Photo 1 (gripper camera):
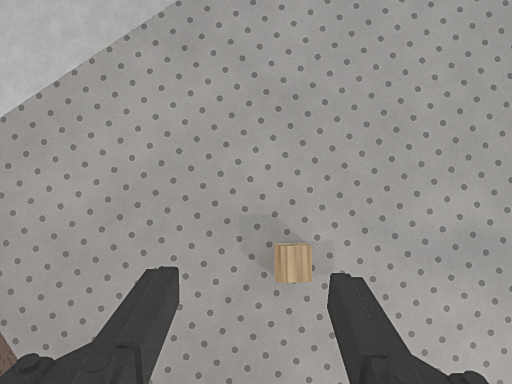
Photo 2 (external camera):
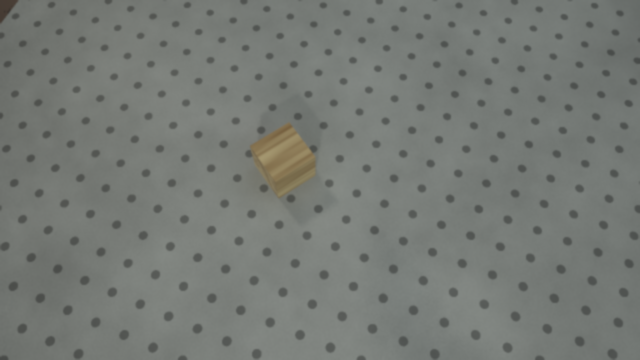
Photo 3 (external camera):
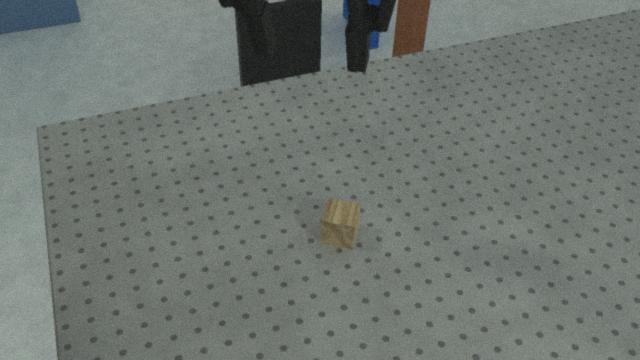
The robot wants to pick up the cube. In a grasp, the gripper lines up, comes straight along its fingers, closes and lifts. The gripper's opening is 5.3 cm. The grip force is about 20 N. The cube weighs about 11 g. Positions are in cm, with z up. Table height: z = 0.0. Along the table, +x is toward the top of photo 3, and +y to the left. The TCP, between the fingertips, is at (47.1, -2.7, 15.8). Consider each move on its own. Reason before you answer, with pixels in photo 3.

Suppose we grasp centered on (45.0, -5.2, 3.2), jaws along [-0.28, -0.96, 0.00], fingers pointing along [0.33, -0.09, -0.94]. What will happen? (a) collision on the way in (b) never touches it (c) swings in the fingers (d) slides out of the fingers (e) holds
Open fingertips: (309, 203) and (375, 217)
Their height above the table: 3.2 cm
Way in: clear.
Between the pads: nothing. They close 0.4 cm short of it.
Answer: b

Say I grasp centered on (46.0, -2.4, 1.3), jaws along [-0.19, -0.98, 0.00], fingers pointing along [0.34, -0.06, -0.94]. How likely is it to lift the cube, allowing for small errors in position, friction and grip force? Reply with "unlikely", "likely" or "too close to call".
Open fingertips: (274, 213) and (338, 223)
Their height above the table: 1.3 cm
Way in: a finger hits the cube at (344, 223).
Answer: unlikely
